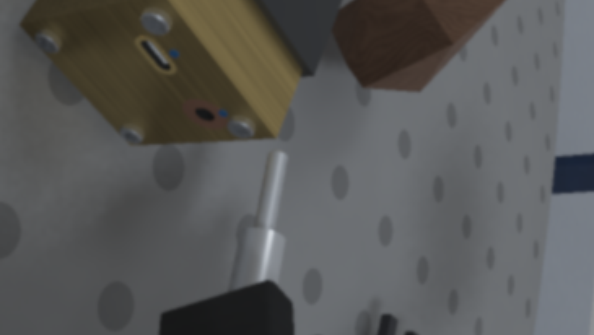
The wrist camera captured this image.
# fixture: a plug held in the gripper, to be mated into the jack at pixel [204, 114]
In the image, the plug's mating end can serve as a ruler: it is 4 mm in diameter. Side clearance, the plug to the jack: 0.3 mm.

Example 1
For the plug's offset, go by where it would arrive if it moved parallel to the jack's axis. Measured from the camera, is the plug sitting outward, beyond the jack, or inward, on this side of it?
Inward

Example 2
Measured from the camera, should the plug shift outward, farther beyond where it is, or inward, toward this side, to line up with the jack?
Outward

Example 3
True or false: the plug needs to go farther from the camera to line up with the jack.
True

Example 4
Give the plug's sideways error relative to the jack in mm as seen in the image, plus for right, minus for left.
+17.1 mm

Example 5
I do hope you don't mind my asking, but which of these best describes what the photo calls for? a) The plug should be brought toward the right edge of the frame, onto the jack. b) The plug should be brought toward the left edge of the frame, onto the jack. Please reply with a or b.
b

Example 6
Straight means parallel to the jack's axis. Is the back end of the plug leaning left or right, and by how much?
Right, 10°

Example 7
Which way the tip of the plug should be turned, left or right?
It should be turned to the right.

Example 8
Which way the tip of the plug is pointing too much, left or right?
It points too much to the left.

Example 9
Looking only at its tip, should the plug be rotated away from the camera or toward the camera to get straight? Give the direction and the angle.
Away from the camera, 3°

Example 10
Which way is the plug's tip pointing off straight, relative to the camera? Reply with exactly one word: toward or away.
toward
